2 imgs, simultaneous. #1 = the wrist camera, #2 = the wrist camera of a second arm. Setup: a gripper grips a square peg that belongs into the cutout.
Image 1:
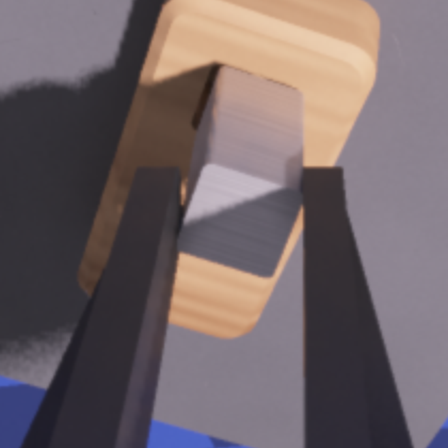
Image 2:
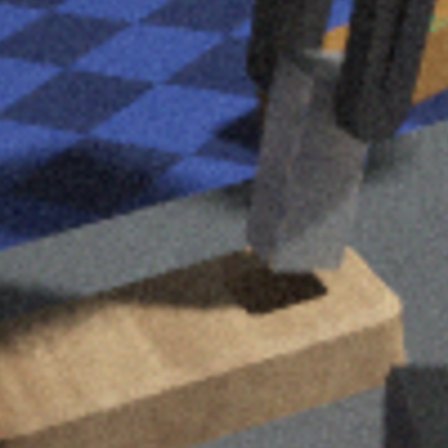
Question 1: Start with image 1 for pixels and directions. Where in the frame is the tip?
(249, 117)

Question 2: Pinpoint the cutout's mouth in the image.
(245, 110)

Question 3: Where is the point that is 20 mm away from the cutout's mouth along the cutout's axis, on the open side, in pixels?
(222, 216)

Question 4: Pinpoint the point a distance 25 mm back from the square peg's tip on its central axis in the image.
(240, 208)

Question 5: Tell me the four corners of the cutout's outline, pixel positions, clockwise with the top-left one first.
(213, 61), (305, 91), (276, 156), (188, 128)

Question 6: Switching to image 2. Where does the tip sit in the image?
(292, 252)

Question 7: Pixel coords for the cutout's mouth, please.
(275, 286)

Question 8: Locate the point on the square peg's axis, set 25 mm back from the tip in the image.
(326, 86)

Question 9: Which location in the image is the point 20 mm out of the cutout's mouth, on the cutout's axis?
(259, 162)

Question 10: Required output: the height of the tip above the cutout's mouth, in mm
5 mm

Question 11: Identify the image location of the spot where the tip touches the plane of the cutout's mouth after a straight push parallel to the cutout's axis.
(296, 281)

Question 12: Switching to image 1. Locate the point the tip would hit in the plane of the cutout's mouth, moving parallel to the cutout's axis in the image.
(254, 94)

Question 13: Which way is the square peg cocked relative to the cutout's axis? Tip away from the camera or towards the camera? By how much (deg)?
Away, 17.5°

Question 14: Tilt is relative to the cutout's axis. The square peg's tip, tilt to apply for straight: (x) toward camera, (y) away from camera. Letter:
x

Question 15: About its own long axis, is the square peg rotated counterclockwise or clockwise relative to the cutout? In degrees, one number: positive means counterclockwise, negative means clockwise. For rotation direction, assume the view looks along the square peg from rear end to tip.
-0.4

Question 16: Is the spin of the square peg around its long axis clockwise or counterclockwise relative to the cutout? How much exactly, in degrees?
Clockwise, 0.4°

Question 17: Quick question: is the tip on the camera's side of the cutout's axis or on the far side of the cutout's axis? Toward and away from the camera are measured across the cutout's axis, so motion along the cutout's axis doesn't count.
Camera's side

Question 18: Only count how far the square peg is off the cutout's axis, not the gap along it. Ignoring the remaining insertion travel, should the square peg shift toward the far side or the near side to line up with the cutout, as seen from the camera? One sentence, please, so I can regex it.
It should shift toward the far side.

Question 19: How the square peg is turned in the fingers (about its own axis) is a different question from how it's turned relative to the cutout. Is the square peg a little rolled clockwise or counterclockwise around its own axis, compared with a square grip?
Clockwise

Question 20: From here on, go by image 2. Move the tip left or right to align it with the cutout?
Left

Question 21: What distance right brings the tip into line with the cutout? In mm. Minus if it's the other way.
-3
